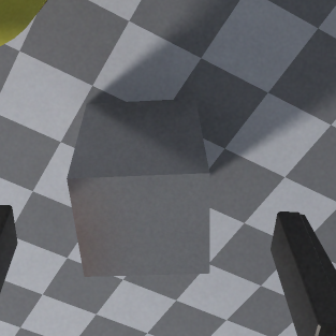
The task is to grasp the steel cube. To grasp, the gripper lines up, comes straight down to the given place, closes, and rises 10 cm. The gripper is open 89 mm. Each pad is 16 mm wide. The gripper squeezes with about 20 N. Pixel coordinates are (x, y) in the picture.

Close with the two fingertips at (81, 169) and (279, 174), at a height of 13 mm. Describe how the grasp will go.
It's held firmly, and lifts cleanly.
